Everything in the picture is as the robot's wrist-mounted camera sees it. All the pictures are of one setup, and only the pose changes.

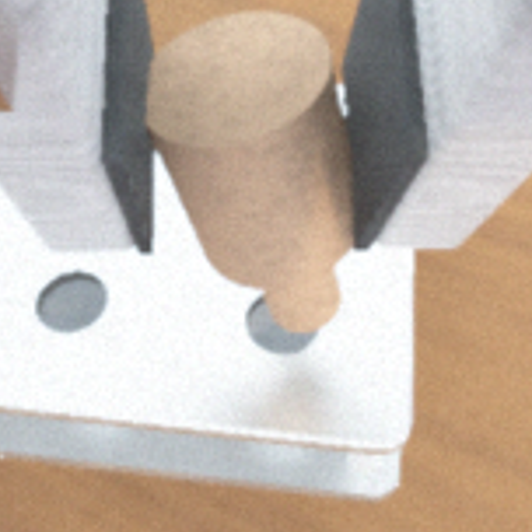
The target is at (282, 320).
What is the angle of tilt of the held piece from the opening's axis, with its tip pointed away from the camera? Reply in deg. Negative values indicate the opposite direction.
-2.0

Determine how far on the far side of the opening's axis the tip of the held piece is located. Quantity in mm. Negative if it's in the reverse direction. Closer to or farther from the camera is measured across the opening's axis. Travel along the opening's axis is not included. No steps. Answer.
-4.0

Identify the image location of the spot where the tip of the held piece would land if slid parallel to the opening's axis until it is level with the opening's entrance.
(306, 343)

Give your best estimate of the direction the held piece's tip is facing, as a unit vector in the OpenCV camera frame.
[0.25, 0.66, 0.71]

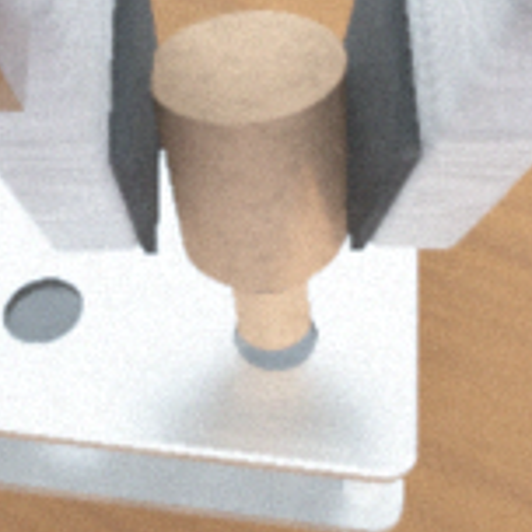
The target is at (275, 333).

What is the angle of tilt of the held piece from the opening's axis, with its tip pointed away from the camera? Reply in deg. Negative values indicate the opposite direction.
-5.4

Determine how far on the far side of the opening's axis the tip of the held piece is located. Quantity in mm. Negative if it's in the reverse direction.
0.5

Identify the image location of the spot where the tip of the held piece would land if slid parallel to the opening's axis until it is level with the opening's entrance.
(273, 330)

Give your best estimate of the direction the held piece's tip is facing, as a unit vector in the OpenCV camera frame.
[0.10, 0.74, 0.66]

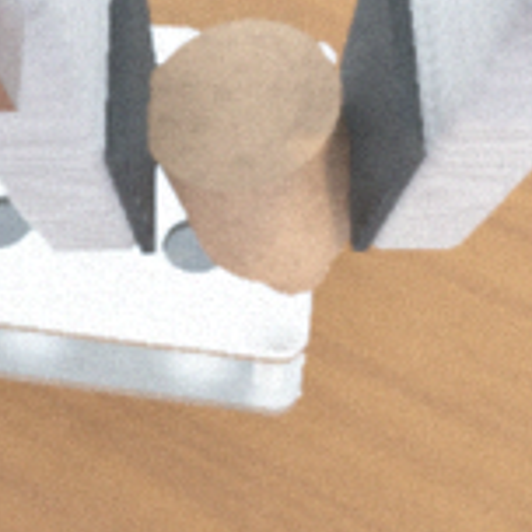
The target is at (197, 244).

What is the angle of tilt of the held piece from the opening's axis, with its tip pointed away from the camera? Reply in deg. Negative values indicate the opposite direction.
10.8

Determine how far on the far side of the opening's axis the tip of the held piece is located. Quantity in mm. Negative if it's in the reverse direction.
-11.9

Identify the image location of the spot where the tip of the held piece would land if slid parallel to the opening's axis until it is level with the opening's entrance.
(288, 308)

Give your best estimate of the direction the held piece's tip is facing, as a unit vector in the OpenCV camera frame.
[0.19, 0.47, 0.86]

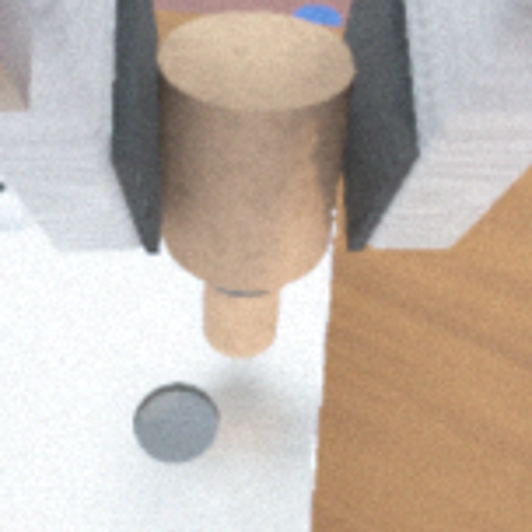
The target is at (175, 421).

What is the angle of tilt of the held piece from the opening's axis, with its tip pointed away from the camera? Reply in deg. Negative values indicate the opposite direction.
-12.3

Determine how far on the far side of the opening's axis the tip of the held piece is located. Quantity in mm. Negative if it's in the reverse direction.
8.3

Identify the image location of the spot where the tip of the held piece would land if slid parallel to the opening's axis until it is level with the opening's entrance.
(239, 362)

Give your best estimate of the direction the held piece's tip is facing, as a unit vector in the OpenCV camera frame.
[-0.04, 0.79, 0.62]

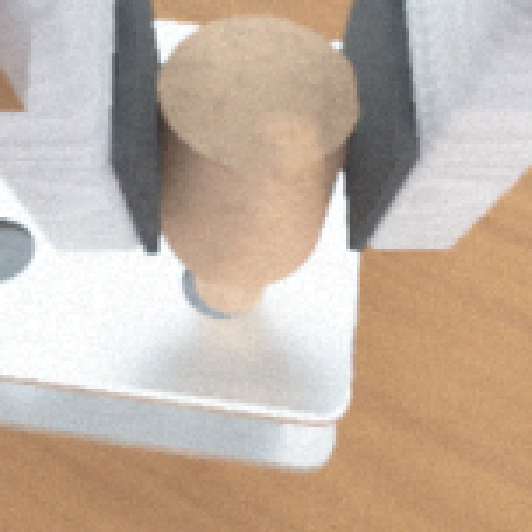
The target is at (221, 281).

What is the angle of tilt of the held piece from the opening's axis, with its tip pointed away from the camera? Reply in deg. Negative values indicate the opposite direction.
3.0

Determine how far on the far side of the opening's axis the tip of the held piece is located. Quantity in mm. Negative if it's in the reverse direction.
-0.4

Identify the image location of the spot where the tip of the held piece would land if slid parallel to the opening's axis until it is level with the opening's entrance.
(231, 284)

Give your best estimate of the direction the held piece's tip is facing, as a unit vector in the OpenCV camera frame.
[-0.07, 0.56, 0.82]

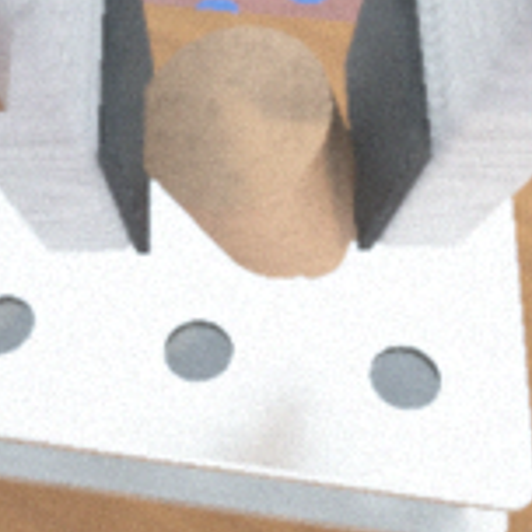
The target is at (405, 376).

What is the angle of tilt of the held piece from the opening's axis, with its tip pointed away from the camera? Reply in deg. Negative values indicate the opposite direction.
19.9

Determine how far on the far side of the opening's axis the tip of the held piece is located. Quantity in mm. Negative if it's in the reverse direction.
4.0

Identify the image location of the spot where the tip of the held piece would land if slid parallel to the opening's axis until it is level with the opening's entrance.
(304, 328)

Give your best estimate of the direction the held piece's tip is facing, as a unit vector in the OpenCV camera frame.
[0.29, 0.38, 0.88]

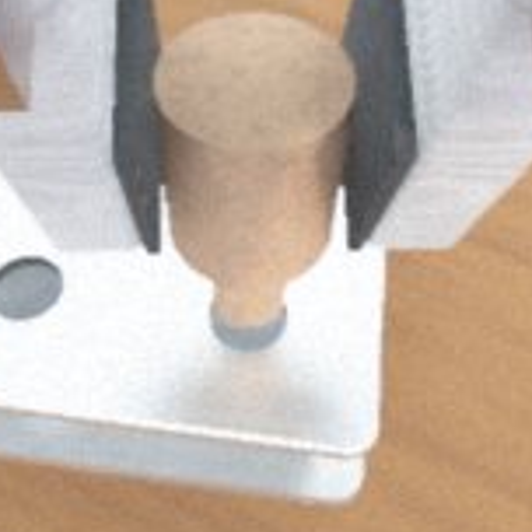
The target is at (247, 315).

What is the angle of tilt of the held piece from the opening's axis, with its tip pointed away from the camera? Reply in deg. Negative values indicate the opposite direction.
0.0

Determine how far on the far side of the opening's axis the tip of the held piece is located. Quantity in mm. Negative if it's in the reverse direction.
0.0

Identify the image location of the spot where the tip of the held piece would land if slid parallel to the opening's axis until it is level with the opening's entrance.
(247, 315)

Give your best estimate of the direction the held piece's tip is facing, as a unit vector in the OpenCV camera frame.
[0.00, 0.63, 0.77]

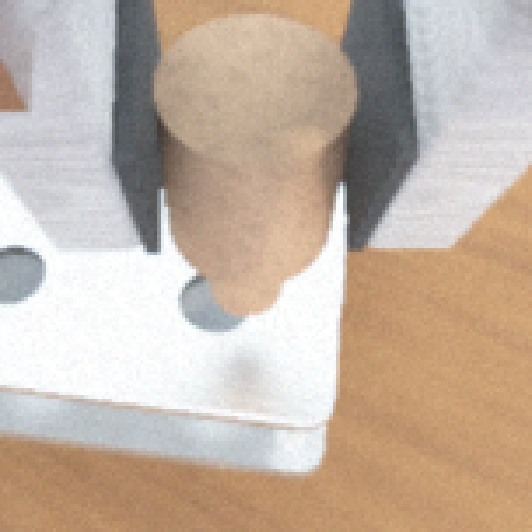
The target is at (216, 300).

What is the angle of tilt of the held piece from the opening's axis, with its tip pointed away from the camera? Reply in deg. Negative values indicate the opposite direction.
3.7

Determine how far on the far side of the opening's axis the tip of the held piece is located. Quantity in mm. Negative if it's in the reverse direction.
-4.7

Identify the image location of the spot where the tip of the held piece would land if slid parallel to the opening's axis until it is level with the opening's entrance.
(245, 327)

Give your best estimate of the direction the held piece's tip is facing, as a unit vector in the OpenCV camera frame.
[-0.01, 0.58, 0.81]
